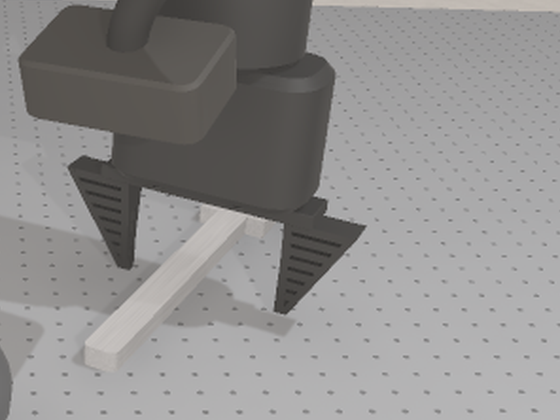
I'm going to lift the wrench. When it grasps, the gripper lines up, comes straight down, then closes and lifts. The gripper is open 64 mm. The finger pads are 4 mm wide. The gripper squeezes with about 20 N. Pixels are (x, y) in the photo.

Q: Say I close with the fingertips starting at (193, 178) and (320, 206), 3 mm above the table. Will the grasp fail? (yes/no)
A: yes
